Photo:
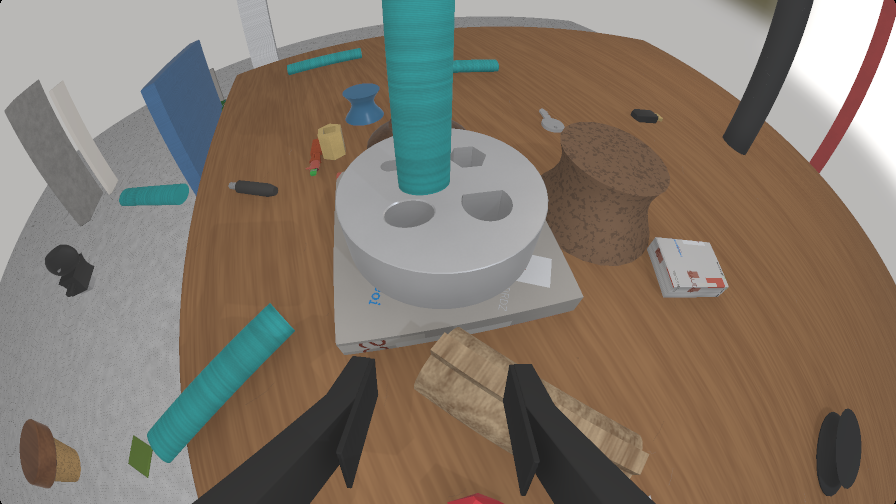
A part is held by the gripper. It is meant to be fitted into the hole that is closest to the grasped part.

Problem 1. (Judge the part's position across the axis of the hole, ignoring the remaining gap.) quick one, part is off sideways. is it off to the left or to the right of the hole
to the right
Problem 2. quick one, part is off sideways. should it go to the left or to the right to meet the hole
to the left
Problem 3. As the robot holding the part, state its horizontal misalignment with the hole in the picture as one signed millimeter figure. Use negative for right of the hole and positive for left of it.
-7.3 mm
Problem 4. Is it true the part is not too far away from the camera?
No
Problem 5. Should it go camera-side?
Yes.
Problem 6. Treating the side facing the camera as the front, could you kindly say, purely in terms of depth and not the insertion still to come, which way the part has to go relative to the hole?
Toward the front
